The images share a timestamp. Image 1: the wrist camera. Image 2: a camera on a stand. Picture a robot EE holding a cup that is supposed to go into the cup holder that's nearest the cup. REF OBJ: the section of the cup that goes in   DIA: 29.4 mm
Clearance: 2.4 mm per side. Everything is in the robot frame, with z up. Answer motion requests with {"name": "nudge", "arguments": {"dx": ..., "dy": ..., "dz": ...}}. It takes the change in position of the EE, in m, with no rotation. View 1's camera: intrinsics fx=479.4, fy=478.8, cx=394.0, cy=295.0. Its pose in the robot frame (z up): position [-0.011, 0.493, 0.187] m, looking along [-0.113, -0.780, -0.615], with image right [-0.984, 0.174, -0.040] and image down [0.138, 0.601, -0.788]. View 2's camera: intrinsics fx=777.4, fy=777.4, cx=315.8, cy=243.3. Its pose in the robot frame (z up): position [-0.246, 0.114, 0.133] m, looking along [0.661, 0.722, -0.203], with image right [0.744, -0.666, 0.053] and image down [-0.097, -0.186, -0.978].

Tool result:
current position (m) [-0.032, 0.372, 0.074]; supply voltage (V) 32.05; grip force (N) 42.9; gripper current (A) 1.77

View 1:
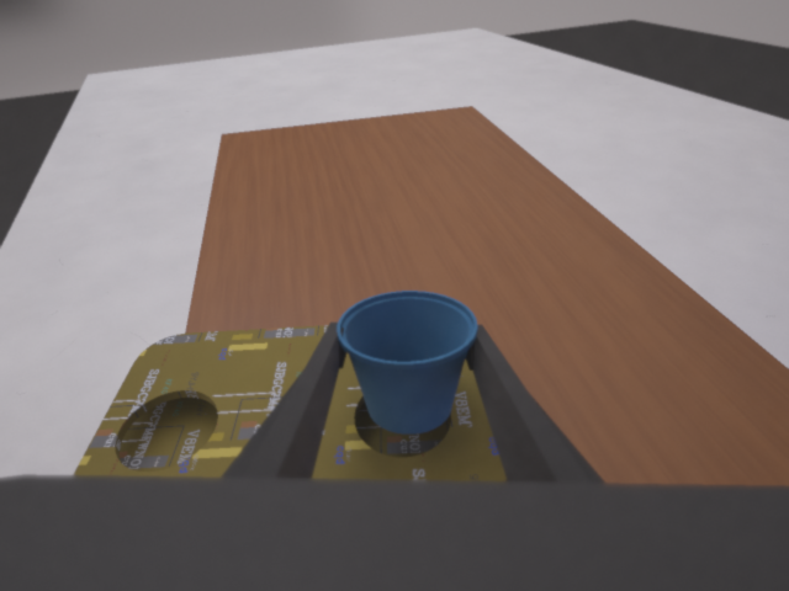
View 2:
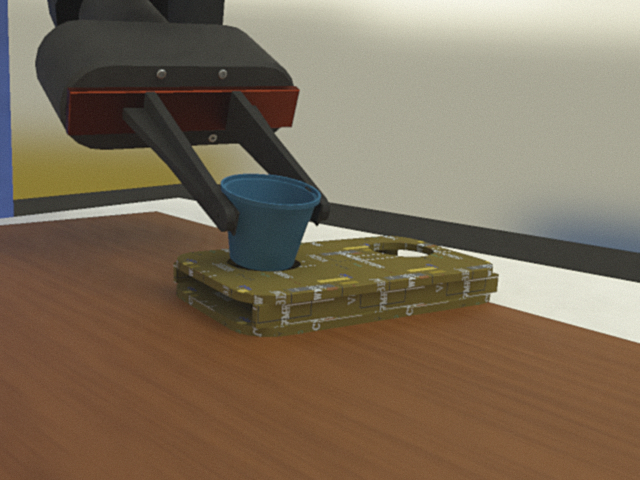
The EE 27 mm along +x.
{"name": "nudge", "arguments": {"dx": 0.027, "dy": 0.000, "dz": 0.000}}

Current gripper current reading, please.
1.77 A

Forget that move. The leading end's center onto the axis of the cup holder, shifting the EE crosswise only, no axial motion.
{"name": "nudge", "arguments": {"dx": 0.003, "dy": 0.002, "dz": 0.000}}
